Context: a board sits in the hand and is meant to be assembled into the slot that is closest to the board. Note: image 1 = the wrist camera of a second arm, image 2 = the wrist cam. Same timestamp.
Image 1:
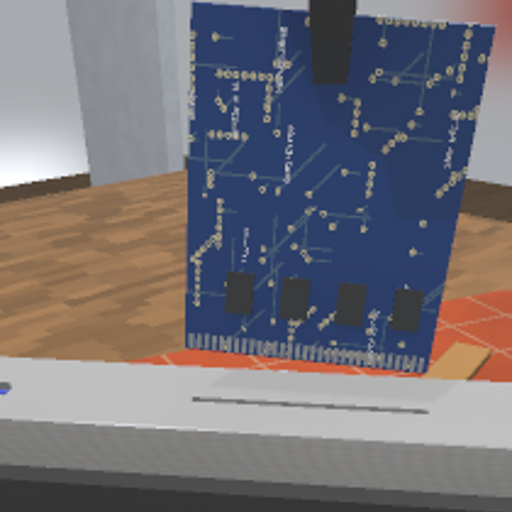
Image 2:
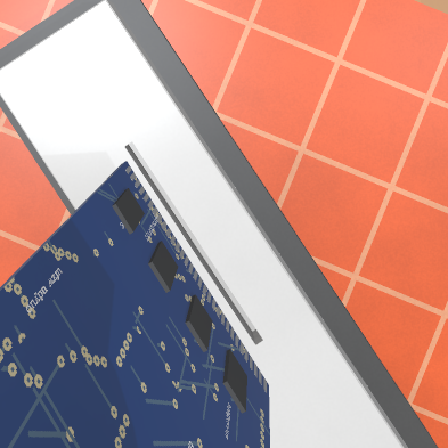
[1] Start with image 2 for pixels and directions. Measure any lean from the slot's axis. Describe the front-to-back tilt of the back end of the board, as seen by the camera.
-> Leaning away from the camera
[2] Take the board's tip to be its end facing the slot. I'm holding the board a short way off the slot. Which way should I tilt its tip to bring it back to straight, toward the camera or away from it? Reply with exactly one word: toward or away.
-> away
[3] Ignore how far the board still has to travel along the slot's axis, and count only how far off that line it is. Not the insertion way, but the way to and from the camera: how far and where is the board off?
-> 2.0 mm too far from the camera
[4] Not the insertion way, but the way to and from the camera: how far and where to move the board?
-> 2.0 mm closer to the camera
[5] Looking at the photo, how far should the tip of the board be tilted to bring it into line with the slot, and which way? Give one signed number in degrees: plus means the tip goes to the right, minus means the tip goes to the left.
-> -10°
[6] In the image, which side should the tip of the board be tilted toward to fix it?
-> Left
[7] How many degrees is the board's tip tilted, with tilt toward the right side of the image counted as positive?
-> 10°
